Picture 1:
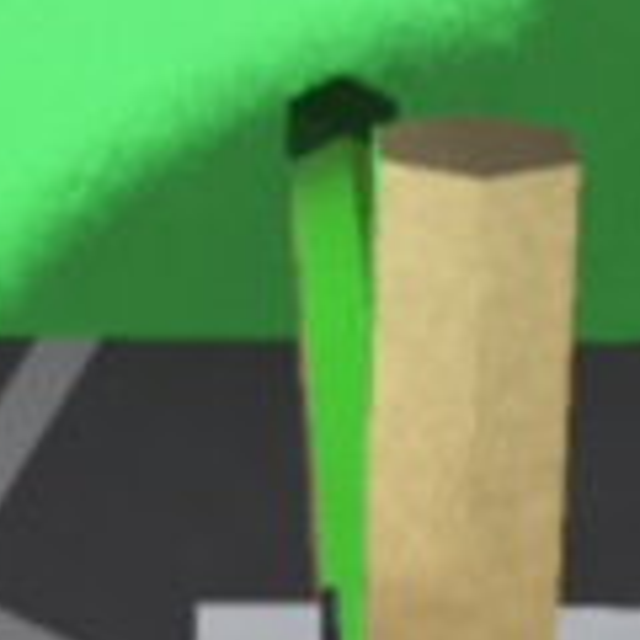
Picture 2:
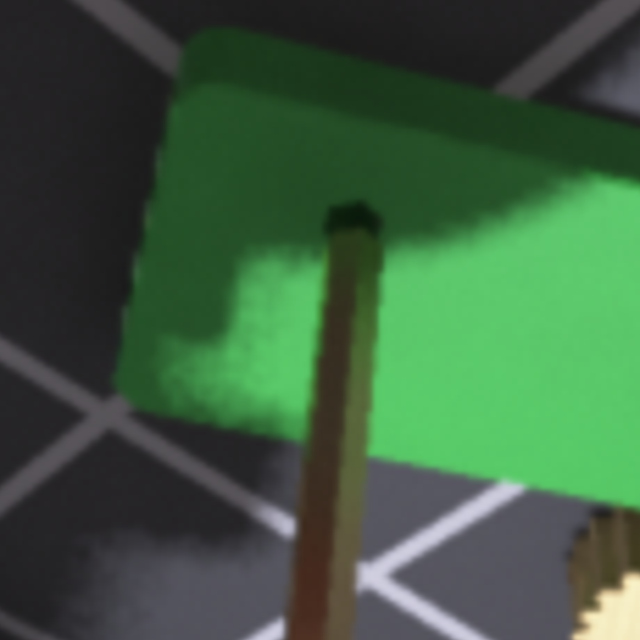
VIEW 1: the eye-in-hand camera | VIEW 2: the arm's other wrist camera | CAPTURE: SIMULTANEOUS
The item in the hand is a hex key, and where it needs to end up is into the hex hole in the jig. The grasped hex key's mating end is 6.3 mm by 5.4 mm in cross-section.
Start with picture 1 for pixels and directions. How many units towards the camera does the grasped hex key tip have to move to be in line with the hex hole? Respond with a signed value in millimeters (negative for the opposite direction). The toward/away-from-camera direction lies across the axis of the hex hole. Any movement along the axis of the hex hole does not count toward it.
+1.3

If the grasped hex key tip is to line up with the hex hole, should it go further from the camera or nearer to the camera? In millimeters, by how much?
1.3 mm nearer

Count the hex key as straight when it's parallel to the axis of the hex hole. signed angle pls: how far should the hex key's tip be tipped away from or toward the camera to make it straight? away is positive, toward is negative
-5°

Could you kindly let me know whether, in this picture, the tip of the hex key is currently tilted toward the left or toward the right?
The tip is tilted toward the left.
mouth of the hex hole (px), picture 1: [341, 129]
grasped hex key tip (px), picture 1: [344, 190]
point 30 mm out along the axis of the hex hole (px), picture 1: [345, 387]
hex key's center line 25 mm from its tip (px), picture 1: [364, 364]
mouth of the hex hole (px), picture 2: [353, 225]
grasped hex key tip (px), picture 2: [354, 247]
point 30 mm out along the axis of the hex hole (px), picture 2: [347, 441]
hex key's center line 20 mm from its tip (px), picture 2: [339, 403]
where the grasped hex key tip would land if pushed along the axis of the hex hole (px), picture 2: [355, 215]
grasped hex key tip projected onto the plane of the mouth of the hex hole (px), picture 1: [344, 152]
